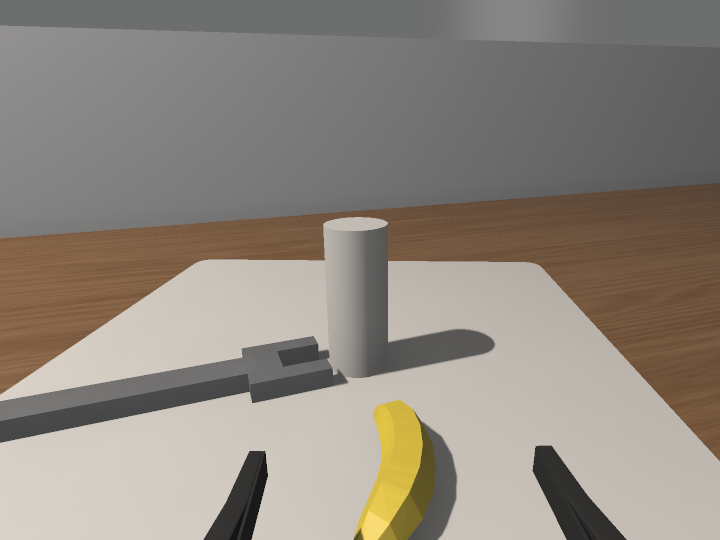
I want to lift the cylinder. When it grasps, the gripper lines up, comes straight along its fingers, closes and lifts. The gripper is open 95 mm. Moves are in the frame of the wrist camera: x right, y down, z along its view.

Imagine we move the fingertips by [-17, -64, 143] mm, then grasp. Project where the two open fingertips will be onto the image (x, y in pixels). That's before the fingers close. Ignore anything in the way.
[285, 276] and [427, 273]

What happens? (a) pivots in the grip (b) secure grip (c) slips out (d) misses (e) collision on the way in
b

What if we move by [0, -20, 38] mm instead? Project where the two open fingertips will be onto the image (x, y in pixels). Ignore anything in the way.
[284, 382] and [500, 377]

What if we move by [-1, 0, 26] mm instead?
[278, 436] and [508, 432]

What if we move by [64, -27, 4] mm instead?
[445, 385] and [706, 380]

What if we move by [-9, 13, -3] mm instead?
[238, 504] and [511, 499]

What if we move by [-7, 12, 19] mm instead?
[258, 473] and [497, 468]

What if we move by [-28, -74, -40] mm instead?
[132, 252] and [485, 244]

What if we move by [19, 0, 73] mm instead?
[332, 403] and [517, 400]

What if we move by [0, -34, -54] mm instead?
[220, 416] and [621, 408]
